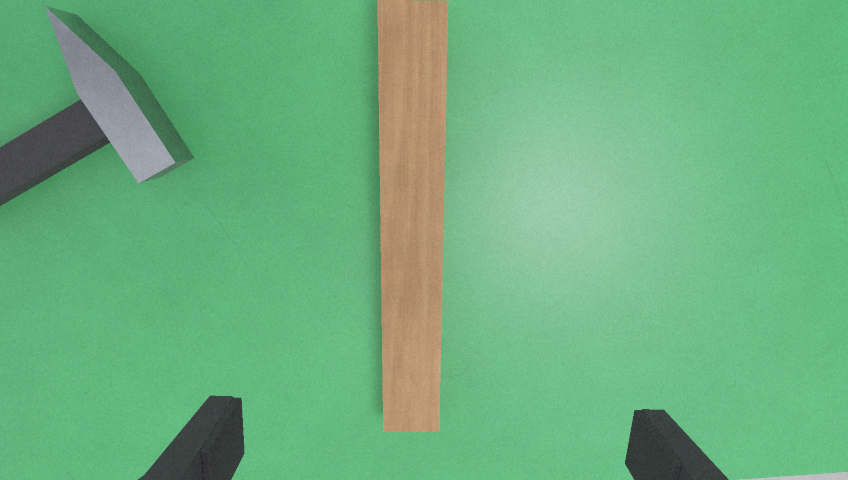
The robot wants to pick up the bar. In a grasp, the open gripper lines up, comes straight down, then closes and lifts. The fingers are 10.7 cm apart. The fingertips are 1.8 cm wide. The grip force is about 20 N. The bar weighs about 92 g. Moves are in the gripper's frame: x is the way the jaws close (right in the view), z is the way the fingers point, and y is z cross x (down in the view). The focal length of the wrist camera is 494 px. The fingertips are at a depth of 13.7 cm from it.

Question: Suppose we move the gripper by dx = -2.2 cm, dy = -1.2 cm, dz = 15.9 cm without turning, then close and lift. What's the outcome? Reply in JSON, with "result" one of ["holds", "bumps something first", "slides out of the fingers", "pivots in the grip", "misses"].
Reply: {"result": "holds"}

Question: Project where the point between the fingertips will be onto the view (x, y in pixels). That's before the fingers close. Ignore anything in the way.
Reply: (389, 238)
